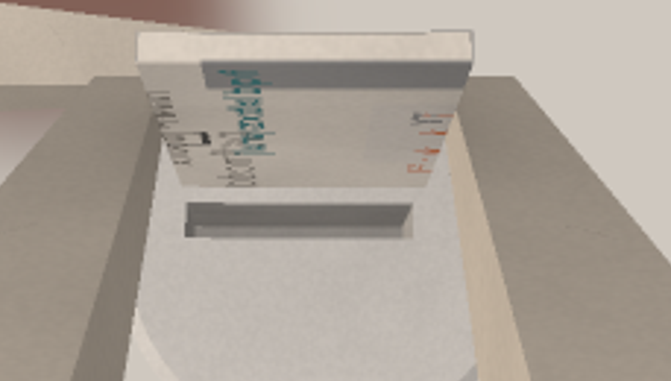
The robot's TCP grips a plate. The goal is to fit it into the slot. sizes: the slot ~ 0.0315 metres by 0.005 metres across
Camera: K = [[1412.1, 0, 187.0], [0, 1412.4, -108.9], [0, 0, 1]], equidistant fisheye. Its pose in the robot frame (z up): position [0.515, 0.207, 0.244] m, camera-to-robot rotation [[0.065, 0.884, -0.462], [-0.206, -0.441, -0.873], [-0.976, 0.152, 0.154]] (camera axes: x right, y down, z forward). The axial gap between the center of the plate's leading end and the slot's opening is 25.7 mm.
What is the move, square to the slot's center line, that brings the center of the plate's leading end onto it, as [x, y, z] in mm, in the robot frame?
[1.1, 0.0, 0.4]

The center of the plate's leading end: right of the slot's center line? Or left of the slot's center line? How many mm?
right, 0.4 mm

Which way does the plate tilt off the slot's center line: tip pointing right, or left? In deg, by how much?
0 degrees

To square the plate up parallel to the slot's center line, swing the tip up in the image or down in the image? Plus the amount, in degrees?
up, 1 degree

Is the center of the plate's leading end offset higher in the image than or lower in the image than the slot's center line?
higher

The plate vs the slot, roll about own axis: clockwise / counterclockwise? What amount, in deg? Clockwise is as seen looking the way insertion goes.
0 degrees

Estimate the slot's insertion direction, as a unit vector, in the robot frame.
[-0.07, -0.99, 0.13]

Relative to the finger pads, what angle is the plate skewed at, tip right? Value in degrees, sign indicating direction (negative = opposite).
0

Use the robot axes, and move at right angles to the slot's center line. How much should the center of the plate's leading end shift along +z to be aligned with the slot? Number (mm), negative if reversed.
0.4
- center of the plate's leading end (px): (303, 176)
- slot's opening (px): (299, 221)
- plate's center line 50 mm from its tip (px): (304, 48)
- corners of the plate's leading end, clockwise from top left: (182, 163), (425, 164), (425, 187), (181, 186)
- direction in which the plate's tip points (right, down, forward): [0.08, 0.41, 0.91]
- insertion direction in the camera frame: [0.07, 0.39, 0.92]
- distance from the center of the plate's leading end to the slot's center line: 1.2 mm
